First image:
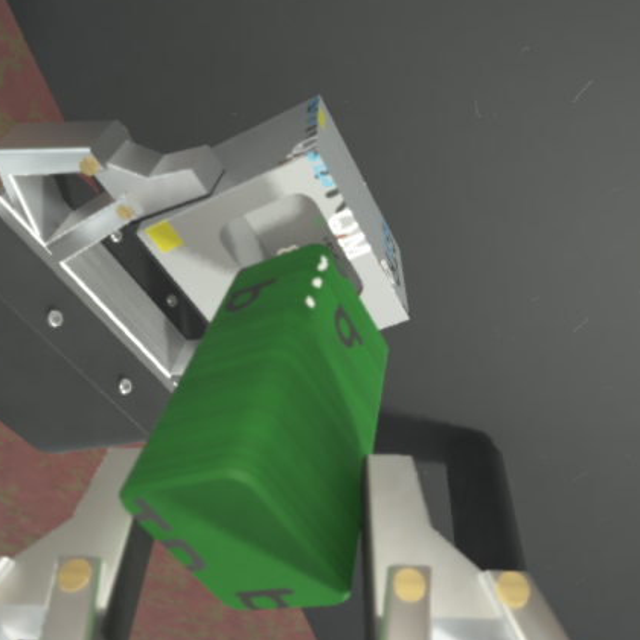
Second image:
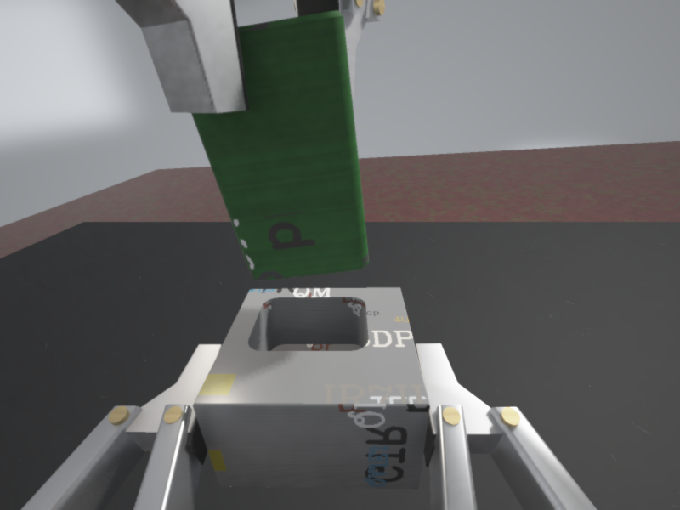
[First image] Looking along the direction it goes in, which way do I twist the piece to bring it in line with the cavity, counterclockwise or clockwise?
Twist it 2° clockwise.

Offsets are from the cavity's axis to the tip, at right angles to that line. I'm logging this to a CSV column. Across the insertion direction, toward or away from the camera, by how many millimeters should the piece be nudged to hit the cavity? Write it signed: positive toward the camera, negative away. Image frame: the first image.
-2

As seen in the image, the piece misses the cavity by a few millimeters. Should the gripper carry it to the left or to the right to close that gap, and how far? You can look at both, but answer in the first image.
To the left, 6 mm

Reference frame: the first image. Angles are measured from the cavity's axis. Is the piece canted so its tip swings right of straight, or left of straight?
Right

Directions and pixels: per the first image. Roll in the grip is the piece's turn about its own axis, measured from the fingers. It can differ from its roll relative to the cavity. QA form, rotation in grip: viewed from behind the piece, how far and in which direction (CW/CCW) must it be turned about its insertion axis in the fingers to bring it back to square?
29° CW
